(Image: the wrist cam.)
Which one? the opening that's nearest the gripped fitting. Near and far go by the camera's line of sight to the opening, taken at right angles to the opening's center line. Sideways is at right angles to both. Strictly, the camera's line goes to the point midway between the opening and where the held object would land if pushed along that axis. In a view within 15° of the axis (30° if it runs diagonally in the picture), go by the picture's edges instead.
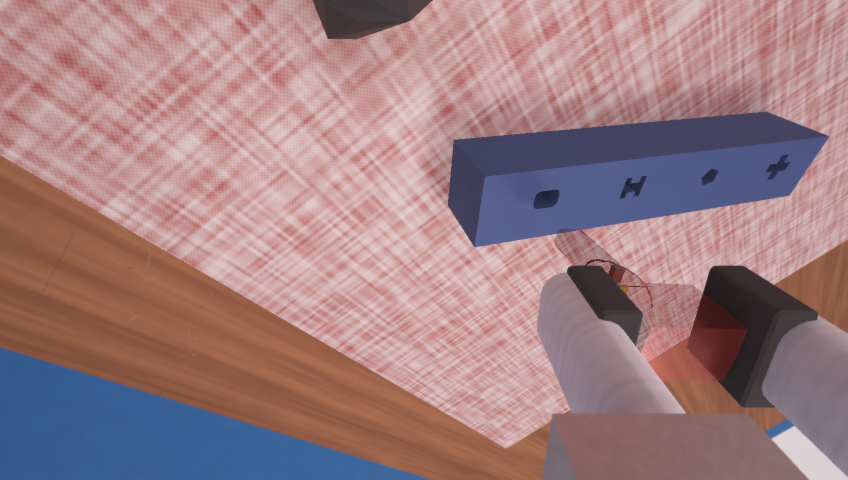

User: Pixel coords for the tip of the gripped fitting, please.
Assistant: [568, 237]
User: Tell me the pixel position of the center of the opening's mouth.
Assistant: [546, 199]
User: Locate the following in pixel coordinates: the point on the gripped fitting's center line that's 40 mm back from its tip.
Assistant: [657, 324]
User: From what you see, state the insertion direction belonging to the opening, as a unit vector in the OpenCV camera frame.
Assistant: [-0.29, -0.59, 0.75]
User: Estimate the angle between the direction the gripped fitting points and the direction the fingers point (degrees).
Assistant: 8 deg
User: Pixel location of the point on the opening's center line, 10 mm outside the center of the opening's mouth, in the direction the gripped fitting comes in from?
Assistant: [564, 217]
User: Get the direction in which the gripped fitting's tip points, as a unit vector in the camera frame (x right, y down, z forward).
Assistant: [-0.13, -0.43, 0.89]
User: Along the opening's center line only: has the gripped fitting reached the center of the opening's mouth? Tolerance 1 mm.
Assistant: No
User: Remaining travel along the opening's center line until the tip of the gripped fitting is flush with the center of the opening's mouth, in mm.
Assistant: 14.0 mm
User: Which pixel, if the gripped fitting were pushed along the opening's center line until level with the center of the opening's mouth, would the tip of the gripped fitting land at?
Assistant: [543, 211]
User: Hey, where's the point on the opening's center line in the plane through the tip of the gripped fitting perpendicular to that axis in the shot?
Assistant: [572, 225]
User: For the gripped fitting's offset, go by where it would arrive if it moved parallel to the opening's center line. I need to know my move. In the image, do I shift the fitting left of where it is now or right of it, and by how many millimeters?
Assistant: Right of it, 3.1 mm
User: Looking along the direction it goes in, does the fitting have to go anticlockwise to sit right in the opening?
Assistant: Yes
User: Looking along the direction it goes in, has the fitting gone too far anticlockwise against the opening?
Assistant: No
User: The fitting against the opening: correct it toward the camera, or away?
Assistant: toward the camera
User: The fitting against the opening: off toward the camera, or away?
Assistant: away
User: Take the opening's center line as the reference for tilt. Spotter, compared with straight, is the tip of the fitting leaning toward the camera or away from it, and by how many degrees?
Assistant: Away from the camera, 15°
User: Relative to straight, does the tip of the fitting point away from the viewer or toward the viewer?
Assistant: away
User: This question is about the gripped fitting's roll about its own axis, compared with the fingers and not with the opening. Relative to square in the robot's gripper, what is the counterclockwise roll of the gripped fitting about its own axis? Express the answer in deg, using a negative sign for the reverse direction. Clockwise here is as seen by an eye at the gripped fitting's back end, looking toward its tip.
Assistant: -7
